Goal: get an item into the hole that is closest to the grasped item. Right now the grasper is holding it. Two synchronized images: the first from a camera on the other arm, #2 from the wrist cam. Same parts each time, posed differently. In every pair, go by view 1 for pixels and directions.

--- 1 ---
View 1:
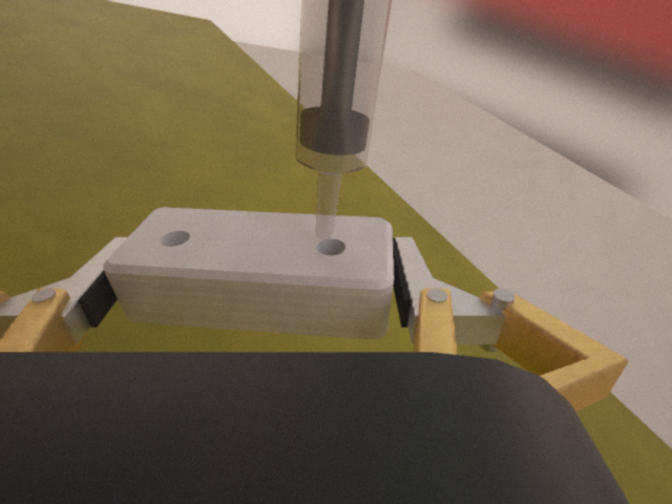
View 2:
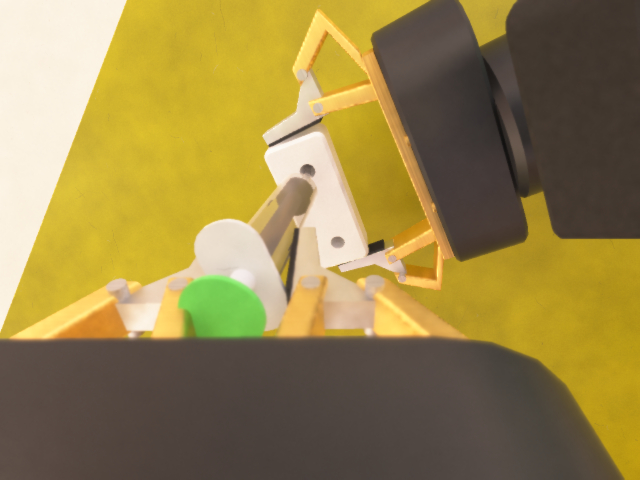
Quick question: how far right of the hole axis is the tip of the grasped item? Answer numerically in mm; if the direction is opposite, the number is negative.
-1.8

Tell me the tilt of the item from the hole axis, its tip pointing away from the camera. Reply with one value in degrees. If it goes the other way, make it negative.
-2

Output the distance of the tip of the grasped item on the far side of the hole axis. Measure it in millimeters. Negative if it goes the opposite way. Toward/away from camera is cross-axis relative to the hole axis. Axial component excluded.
1.0

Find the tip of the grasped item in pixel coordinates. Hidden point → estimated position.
(323, 234)

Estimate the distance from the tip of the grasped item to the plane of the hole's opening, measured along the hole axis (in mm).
3.1 mm

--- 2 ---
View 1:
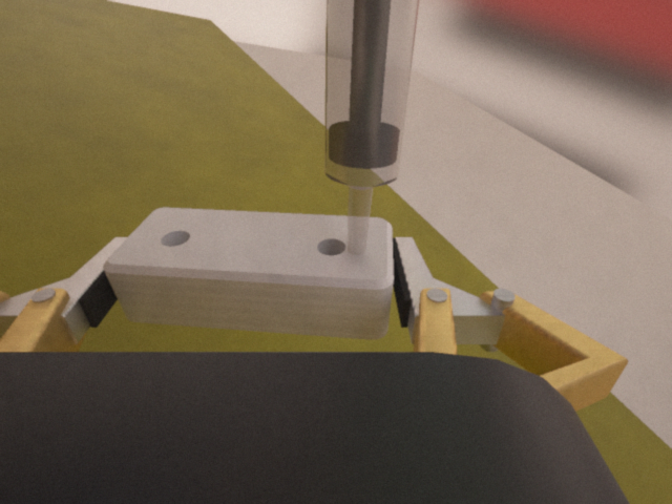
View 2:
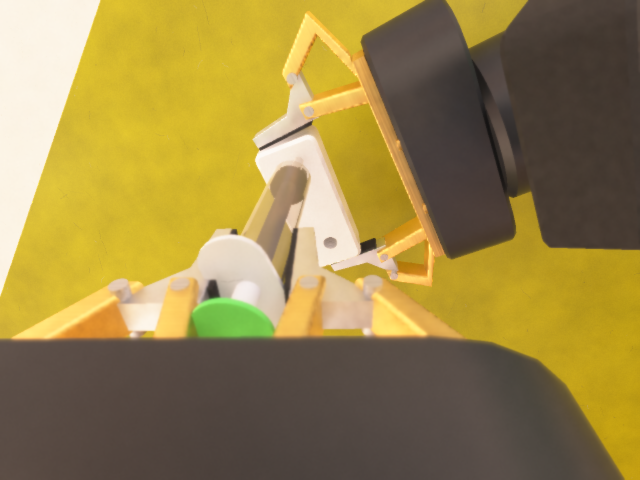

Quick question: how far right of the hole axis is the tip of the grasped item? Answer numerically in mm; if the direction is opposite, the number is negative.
6.5

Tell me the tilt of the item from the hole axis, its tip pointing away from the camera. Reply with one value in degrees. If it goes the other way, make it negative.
-4

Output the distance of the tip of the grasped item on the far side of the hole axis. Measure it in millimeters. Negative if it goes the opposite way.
-3.3

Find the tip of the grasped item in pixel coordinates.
(356, 250)

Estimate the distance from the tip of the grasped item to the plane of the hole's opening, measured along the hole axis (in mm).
1.3 mm

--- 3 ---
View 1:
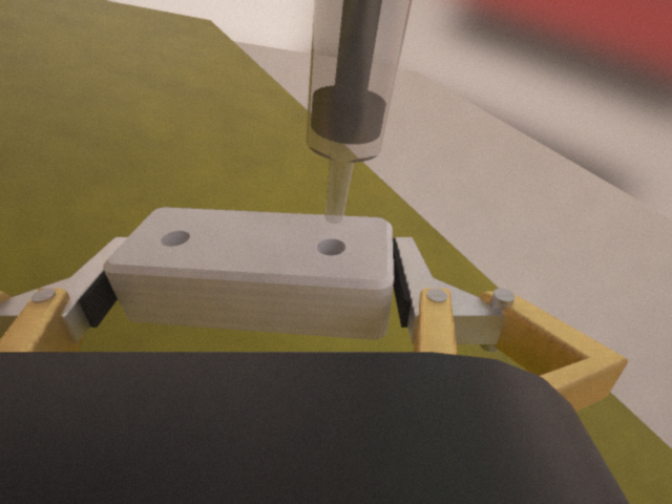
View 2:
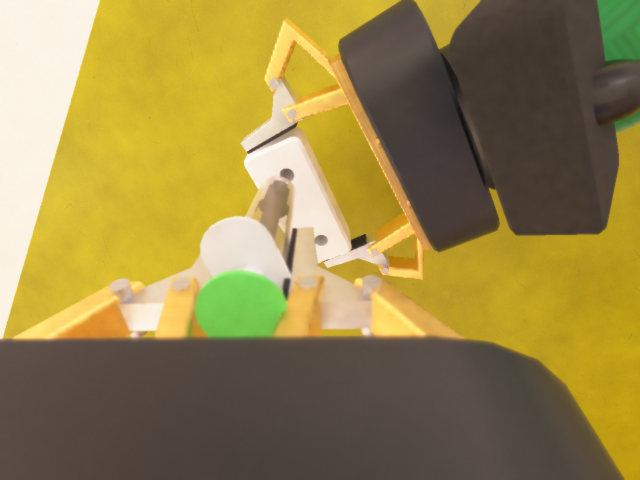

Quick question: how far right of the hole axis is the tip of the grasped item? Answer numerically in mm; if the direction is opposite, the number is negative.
0.8

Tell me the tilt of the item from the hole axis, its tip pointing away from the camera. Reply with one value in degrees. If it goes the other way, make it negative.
6

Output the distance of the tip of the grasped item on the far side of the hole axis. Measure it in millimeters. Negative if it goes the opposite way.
1.7

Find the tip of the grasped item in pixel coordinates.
(333, 218)

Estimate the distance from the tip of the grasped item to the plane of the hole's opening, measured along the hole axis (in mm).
7.6 mm

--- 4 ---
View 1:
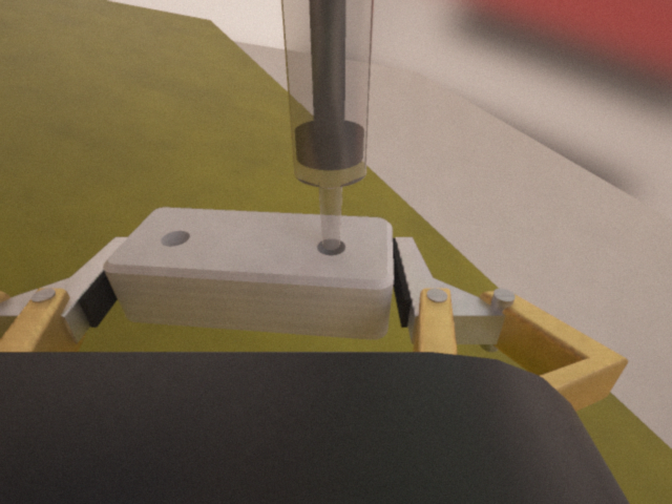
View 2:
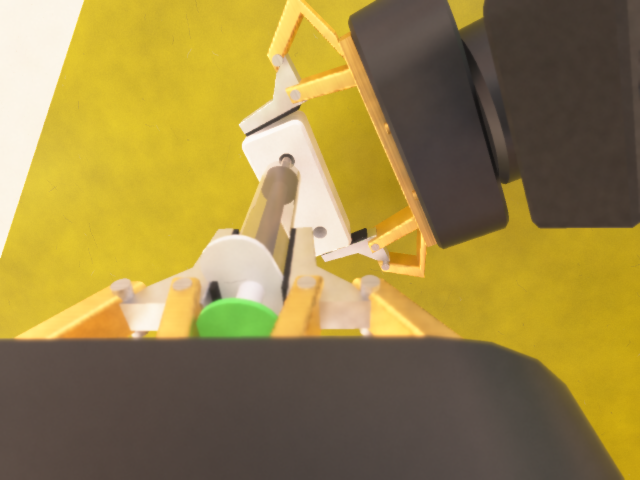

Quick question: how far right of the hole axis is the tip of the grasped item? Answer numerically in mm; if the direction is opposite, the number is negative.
0.0

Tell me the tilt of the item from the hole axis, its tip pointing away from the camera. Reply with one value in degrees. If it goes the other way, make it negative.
0

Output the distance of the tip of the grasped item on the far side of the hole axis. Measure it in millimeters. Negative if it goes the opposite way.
0.0

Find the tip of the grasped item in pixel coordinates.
(331, 245)

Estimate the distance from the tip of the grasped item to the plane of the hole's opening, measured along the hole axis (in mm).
0.6 mm

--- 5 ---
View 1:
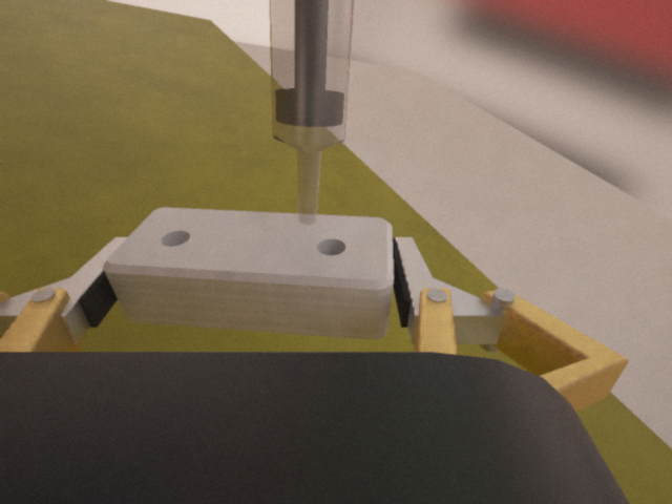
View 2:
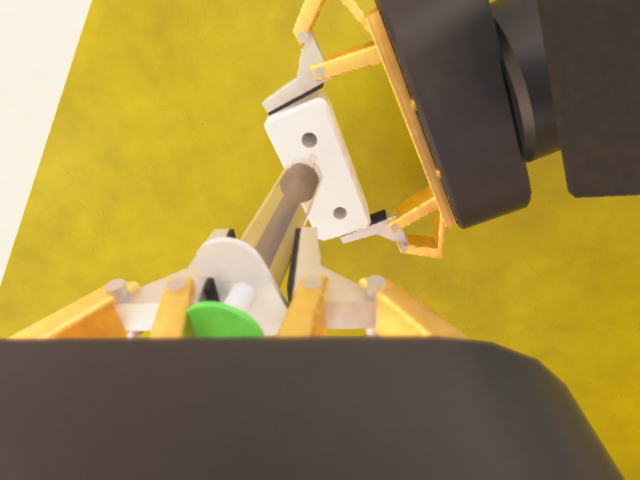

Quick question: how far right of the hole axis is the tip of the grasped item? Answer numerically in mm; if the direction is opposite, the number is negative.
-5.8

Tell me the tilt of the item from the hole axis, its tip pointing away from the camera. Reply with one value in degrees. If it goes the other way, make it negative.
-8

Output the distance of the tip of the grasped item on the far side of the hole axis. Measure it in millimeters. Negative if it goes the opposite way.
1.3

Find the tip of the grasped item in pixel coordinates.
(307, 220)

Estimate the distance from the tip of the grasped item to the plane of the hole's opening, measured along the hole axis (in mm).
7.4 mm
